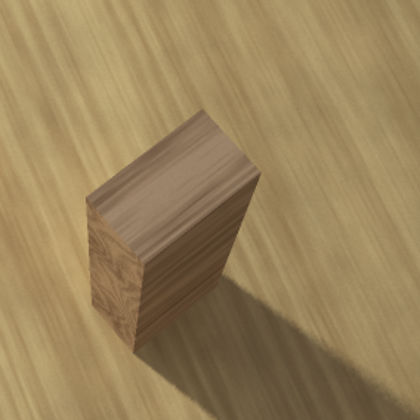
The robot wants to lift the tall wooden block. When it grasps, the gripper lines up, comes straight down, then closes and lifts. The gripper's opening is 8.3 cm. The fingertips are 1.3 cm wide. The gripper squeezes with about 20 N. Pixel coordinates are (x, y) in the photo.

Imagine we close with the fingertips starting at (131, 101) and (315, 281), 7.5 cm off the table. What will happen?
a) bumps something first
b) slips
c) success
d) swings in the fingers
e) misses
c
